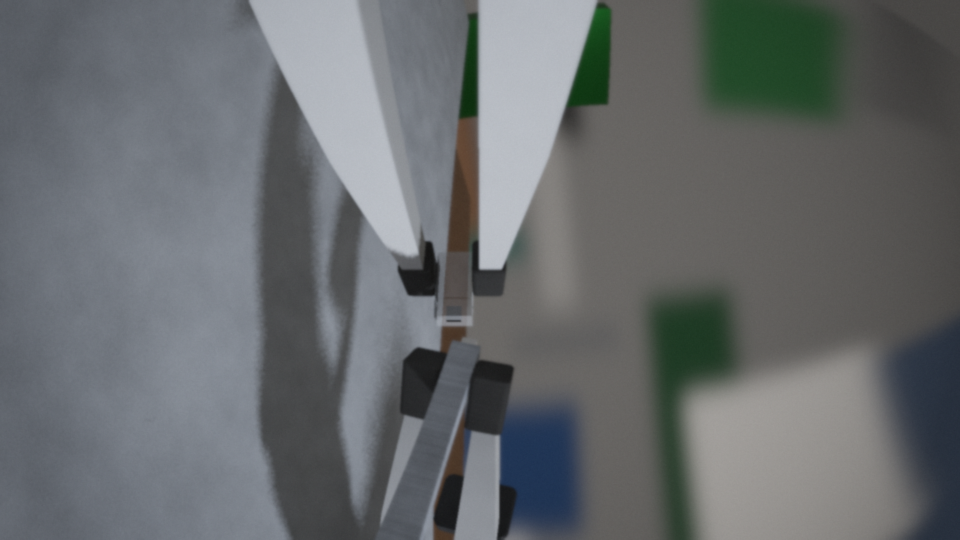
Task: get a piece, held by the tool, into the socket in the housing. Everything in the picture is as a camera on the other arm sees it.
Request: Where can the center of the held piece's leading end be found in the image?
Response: [469, 339]

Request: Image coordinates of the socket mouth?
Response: [453, 321]

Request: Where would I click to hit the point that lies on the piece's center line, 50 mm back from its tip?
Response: [416, 494]

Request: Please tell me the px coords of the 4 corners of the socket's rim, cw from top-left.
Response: [446, 319], [461, 320], [461, 322], [446, 322]

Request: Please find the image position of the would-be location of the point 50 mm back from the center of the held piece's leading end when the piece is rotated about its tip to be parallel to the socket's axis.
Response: [468, 510]

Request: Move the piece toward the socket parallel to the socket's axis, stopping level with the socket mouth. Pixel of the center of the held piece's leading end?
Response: [470, 311]

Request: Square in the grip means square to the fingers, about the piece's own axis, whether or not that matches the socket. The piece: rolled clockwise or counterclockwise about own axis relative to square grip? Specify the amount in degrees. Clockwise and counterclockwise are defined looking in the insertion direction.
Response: Unclear from this view: somewhere between 9 degrees clockwise and 24 degrees counterclockwise. A closer look or another angle would help.

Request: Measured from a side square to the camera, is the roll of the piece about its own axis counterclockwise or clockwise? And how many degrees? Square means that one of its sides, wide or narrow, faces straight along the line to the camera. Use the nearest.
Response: Unclear from this view: somewhere between 0 degrees and 33 degrees counterclockwise. I'd look again from closer, or from another side.

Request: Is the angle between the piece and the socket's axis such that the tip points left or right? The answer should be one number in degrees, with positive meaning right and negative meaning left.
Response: 13

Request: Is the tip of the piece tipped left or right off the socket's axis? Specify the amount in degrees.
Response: Right, 13 degrees

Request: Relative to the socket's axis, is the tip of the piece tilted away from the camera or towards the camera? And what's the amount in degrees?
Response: Away, 28 degrees

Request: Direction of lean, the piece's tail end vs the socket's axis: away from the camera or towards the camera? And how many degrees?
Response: Towards, 28 degrees

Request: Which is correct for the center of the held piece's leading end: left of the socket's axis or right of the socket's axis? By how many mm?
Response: Right, 5.2 mm

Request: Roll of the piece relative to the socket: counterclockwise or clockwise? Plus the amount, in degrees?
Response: Hard to tell from this view: somewhere between 23 degrees clockwise and 9 degrees counterclockwise. A closer look or another angle would help.

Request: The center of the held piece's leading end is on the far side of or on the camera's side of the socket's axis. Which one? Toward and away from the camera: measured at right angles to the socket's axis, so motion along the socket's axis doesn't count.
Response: Camera's side
